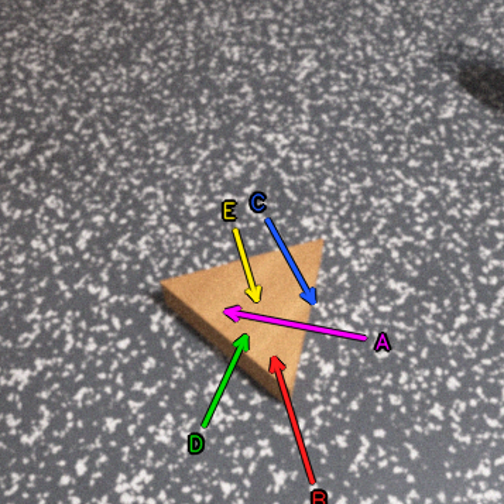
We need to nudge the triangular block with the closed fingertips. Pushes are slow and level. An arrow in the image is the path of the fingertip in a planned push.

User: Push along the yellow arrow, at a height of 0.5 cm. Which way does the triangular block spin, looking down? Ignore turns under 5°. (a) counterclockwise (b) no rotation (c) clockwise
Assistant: b
